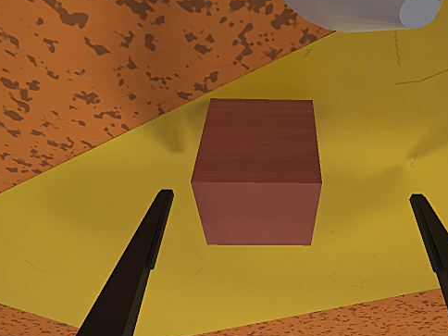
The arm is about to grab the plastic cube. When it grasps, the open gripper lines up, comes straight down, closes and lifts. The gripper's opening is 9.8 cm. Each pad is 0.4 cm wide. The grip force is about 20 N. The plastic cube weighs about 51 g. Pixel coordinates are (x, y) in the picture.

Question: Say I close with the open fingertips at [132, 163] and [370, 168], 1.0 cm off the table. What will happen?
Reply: It's held firmly, and lifts cleanly.
